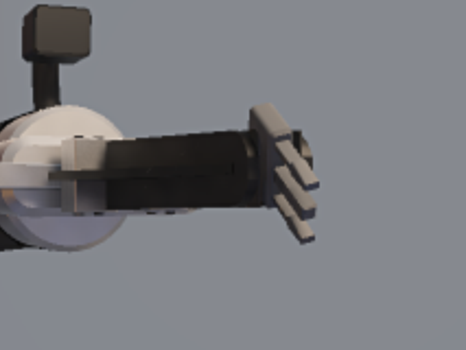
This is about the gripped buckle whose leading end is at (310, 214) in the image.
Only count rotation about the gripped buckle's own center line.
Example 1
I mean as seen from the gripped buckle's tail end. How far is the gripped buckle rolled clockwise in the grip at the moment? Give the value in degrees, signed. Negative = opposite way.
18
